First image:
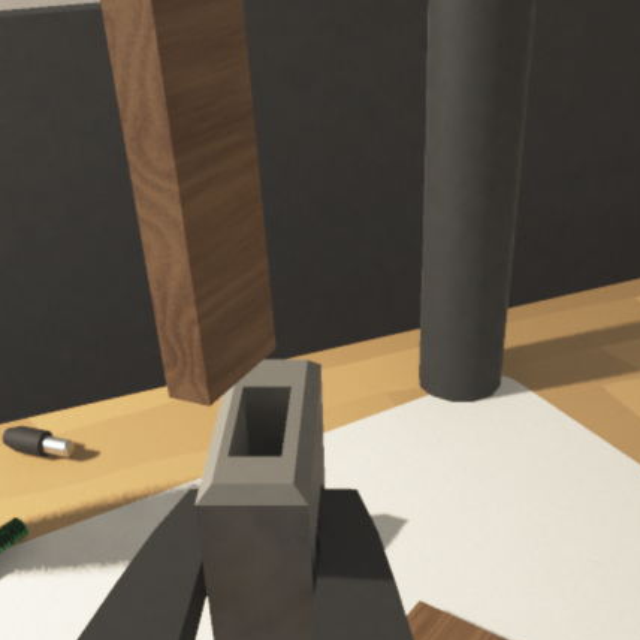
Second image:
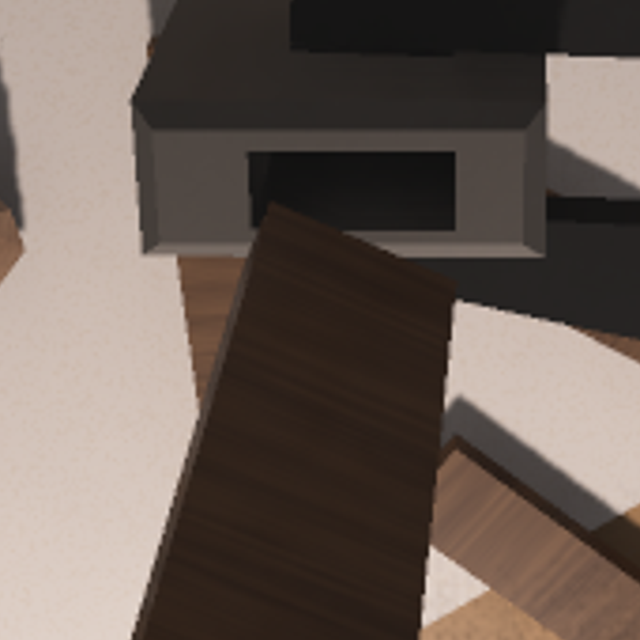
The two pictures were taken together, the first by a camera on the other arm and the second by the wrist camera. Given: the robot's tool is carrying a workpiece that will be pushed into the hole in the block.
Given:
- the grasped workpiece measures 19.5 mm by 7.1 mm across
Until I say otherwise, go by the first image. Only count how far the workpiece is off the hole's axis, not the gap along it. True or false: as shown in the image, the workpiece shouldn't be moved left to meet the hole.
True
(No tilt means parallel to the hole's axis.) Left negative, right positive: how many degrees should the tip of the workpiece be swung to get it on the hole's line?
-1.5°
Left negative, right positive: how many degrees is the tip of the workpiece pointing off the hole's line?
1.5°
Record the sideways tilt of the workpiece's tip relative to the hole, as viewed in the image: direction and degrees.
Right, 1.5°
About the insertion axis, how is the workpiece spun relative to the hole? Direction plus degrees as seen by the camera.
CW 24.3°
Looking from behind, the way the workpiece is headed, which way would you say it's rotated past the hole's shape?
Clockwise.
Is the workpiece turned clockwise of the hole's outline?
Yes.
